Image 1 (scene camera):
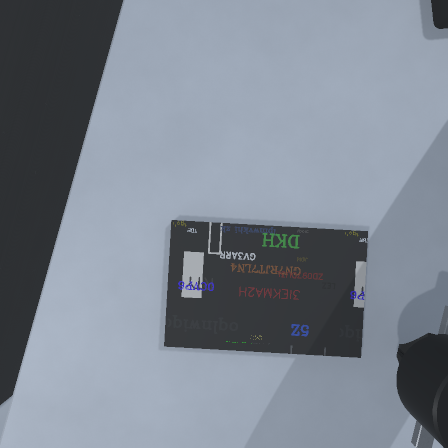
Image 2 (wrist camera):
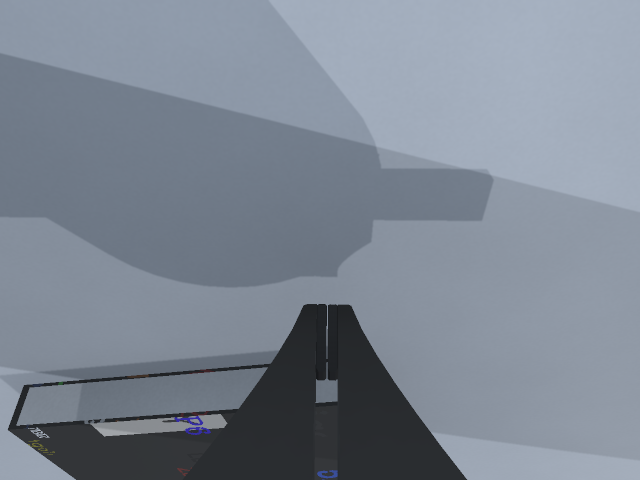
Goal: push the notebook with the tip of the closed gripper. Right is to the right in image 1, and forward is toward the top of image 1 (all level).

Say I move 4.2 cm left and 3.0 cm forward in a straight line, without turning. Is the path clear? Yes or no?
No
